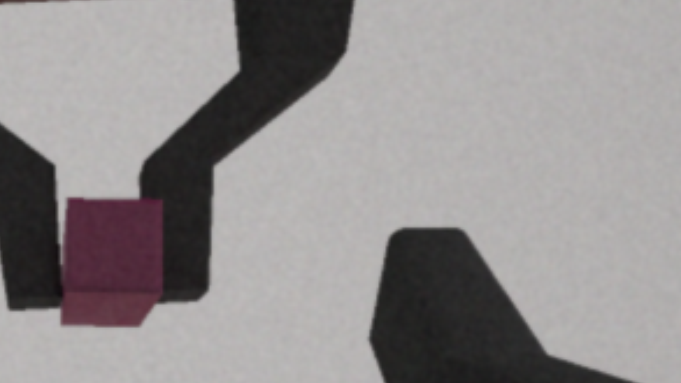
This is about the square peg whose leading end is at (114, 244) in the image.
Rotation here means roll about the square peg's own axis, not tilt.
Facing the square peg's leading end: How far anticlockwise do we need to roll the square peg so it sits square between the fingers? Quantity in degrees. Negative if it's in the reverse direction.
4.0
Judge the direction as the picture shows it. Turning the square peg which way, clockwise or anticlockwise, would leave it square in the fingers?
anticlockwise
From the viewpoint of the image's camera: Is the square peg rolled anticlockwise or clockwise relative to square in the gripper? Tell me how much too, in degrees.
clockwise, 4.0°
